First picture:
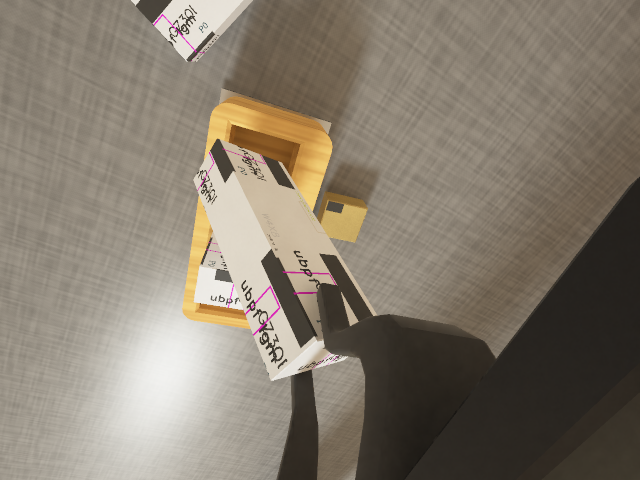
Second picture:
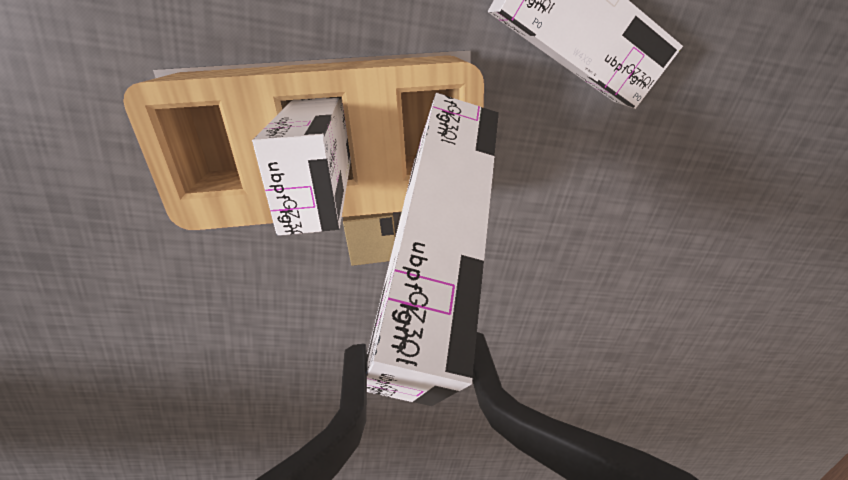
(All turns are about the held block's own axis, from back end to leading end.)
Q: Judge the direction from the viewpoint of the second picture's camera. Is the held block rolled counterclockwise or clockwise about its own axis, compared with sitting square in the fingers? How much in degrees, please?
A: Clockwise, 13°
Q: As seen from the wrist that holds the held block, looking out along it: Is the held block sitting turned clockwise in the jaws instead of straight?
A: Yes
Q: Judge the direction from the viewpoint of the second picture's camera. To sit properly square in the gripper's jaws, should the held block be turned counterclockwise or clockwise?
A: Counterclockwise
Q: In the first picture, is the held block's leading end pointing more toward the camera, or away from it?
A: Away
